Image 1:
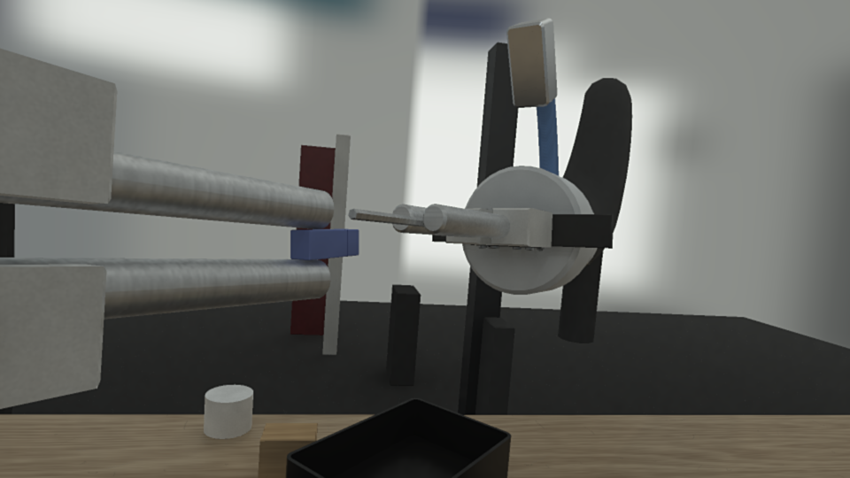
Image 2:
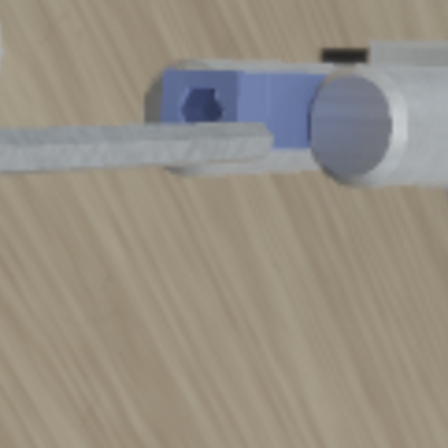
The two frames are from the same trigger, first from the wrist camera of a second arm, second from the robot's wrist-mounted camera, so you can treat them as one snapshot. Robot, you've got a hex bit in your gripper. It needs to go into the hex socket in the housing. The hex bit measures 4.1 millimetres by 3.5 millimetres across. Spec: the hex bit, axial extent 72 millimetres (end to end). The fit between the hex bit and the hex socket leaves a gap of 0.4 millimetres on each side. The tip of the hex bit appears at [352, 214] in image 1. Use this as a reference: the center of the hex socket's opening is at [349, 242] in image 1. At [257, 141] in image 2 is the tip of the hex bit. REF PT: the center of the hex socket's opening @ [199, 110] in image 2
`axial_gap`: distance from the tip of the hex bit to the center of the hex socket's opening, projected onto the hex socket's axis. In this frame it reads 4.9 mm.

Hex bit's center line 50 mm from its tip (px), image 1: [421, 222]
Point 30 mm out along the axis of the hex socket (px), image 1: [396, 239]
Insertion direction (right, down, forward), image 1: [-0.49, 0.03, -0.87]
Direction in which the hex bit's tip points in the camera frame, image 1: [-0.48, -0.03, -0.88]
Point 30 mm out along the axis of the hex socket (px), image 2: [23, 111]
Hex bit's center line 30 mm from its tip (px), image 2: [65, 149]
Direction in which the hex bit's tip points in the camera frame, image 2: [0.48, -0.03, 0.87]
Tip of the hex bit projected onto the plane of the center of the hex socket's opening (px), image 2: [282, 140]
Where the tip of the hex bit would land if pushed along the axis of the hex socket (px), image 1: [343, 213]
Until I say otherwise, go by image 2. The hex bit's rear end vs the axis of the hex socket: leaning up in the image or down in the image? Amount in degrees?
0 degrees
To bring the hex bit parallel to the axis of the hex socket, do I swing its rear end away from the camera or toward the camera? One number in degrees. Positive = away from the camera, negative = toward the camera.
-3
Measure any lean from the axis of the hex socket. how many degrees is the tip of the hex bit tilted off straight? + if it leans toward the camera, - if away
+3°
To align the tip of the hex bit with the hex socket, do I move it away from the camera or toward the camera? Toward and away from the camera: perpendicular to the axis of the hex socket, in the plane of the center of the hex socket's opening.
Away
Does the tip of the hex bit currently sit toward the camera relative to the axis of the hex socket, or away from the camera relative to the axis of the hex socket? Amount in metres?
Toward, 0.010 m
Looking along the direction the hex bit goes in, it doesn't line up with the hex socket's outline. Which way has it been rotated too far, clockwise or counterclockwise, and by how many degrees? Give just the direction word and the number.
counterclockwise 17
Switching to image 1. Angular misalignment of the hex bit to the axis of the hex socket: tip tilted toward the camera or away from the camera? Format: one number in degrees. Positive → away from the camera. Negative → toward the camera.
-1
